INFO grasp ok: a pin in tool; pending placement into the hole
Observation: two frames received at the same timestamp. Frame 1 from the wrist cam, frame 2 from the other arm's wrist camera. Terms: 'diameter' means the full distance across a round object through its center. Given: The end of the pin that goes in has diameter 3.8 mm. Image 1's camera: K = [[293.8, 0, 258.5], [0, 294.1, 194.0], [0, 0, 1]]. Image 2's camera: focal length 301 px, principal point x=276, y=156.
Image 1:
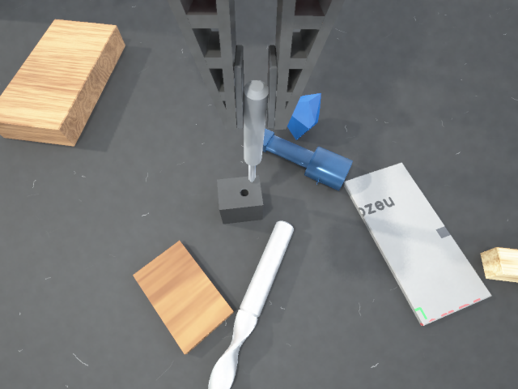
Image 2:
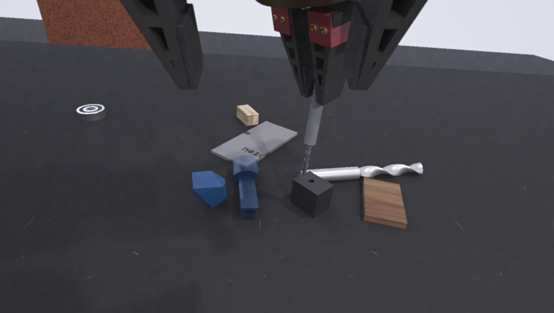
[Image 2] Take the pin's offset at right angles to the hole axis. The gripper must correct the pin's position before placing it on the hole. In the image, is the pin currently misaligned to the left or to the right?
To the left

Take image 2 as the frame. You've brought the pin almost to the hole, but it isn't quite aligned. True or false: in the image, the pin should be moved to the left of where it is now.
False

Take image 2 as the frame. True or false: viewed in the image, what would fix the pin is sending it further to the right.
True

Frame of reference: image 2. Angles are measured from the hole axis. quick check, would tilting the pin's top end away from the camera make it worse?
yes

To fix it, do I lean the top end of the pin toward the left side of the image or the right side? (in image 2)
Left side

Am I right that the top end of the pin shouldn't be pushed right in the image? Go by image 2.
Yes
